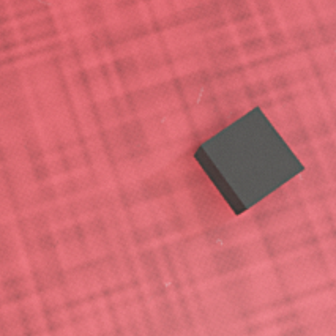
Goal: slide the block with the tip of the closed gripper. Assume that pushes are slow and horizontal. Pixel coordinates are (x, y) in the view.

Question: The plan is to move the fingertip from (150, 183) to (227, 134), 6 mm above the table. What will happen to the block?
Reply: It slides, and turns clockwise by about 60° (seen from above).
